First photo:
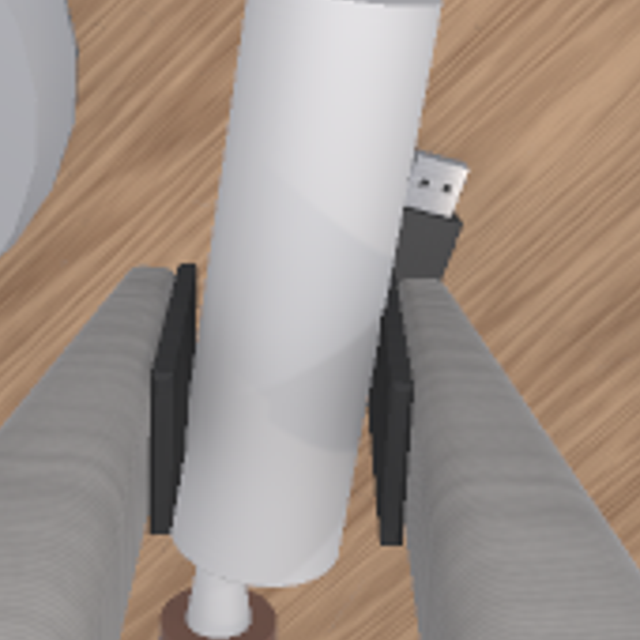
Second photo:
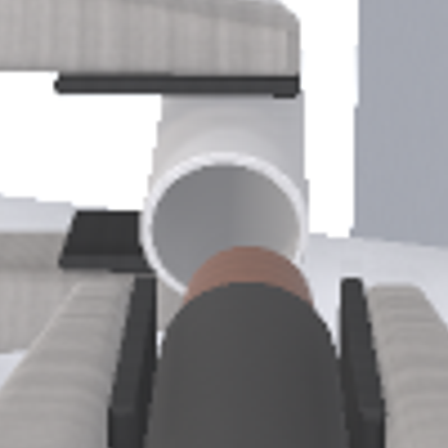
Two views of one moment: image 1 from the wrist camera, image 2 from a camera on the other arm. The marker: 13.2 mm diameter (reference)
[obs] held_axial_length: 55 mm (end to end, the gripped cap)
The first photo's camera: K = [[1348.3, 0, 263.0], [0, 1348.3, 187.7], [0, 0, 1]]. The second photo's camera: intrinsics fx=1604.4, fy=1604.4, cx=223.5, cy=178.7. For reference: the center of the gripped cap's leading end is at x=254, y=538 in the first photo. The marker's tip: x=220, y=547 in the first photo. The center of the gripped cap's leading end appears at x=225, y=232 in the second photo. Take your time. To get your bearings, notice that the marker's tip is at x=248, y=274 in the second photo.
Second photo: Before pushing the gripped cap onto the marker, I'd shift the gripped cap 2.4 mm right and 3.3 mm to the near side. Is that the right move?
Not yet. That move goes the wrong way. Tilt the gripped cap's rear end 6 degrees to the far side, pivoting on its leading end. Shift the gripped cap 2.4 mm right and 3.3 mm to the far side. Then guide it straight on.
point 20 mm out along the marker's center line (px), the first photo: x=226, y=365
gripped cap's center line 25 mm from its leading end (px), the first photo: x=293, y=303
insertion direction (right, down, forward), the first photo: [-0.04, 0.95, 0.30]
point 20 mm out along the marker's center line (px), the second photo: x=249, y=208
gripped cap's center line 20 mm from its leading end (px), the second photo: x=230, y=151
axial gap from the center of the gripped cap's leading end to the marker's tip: 2.7 mm
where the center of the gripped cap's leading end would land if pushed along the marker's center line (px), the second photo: x=224, y=241
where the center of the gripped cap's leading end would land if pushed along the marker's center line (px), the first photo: x=253, y=562
